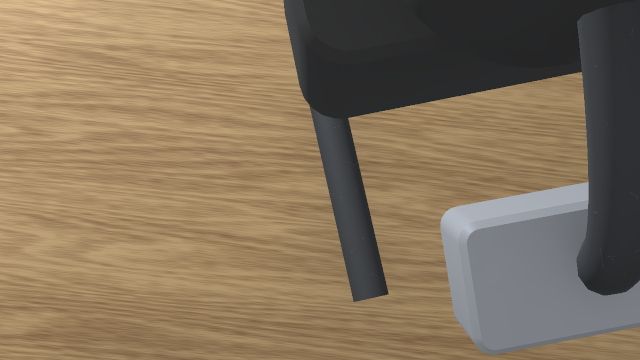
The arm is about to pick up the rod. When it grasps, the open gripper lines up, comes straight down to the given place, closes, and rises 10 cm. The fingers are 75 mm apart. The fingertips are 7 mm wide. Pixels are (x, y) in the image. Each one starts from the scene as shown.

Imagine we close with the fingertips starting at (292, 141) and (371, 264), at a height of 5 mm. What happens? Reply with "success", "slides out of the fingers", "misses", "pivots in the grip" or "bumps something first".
bumps something first

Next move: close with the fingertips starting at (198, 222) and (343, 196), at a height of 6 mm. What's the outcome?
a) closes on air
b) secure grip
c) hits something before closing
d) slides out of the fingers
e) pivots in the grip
c

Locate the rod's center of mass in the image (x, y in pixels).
(347, 195)

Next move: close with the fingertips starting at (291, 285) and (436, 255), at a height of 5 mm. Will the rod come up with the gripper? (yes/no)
yes

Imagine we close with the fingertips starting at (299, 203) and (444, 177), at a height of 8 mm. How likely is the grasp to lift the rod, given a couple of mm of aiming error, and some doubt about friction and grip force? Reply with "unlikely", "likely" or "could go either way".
likely

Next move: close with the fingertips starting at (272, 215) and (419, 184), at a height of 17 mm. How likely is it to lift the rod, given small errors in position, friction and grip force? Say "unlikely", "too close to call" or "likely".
unlikely

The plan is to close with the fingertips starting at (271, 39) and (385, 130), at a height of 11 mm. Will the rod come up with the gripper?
No
